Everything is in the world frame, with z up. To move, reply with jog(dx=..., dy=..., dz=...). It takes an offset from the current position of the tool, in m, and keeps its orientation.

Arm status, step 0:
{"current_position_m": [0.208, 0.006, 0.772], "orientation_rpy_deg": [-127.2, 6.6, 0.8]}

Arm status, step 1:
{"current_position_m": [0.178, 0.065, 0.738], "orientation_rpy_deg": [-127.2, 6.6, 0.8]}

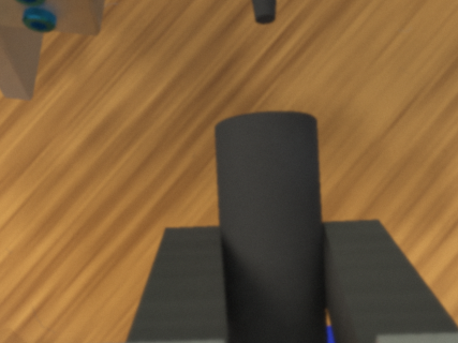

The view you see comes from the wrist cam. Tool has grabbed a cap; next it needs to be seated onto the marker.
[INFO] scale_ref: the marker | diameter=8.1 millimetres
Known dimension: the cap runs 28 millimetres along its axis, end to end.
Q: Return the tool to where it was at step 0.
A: jog(dx=0.030, dy=-0.059, dz=0.034)
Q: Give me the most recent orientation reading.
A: [-127.2, 6.6, 0.8]
